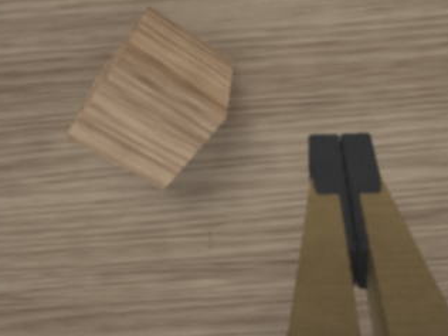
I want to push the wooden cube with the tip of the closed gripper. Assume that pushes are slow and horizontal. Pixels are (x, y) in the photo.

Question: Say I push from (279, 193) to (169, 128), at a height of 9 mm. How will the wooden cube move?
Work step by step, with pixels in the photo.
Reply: In the photo, it goes mostly left.
The center of mass is at (155, 95). Projected to the push's height, it's at (160, 82).
The push's line passes below the center of mass.
Pushing left, below the center of mass, turns it clockwise.
Answer: It slides, and turns clockwise by about 25° (seen from above).
